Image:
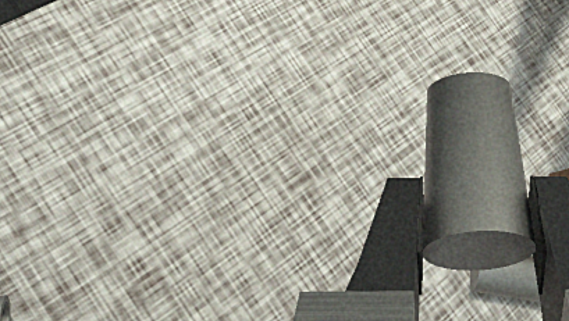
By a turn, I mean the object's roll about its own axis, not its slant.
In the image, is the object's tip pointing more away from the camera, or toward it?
away
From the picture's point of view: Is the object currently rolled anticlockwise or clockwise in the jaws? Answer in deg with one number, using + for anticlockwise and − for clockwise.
+5
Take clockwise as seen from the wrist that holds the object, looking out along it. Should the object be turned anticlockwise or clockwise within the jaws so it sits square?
clockwise
